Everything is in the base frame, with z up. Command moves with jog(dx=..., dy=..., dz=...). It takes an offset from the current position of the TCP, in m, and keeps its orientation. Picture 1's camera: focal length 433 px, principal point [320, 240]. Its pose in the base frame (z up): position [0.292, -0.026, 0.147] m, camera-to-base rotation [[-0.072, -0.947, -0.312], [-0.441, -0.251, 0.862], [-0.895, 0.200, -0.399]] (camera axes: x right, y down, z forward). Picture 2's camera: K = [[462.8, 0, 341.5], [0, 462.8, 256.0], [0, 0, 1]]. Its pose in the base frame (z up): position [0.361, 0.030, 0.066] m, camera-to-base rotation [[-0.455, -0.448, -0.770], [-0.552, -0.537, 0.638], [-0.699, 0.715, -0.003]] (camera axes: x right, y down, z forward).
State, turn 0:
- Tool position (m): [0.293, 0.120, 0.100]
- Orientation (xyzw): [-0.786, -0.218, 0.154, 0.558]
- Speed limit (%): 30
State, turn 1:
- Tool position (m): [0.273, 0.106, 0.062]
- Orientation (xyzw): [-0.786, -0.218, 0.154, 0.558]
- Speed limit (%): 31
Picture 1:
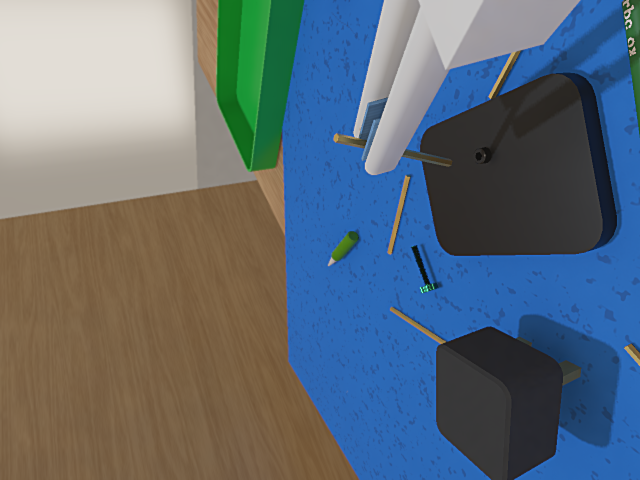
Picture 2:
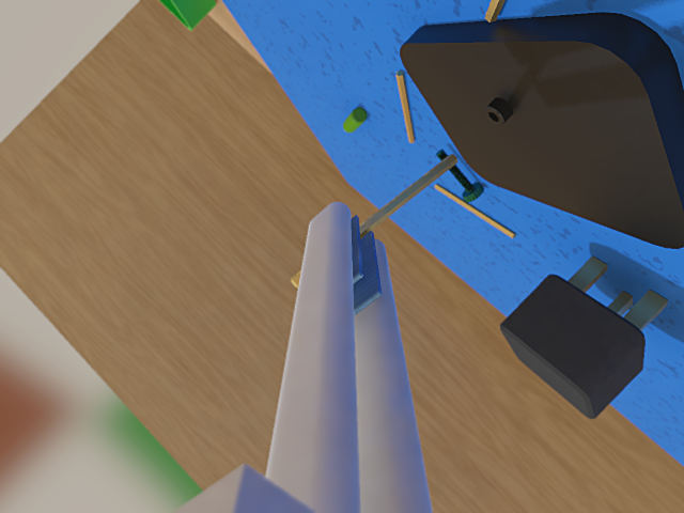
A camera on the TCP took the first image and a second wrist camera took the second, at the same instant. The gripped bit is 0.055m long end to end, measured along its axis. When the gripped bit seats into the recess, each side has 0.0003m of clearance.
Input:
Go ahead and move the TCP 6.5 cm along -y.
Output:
jog(dx=0.000, dy=-0.065, dz=0.000)
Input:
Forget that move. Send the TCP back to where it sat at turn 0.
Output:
jog(dx=0.020, dy=0.014, dz=0.038)
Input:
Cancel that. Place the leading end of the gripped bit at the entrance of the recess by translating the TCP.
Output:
jog(dx=0.001, dy=0.000, dz=-0.015)
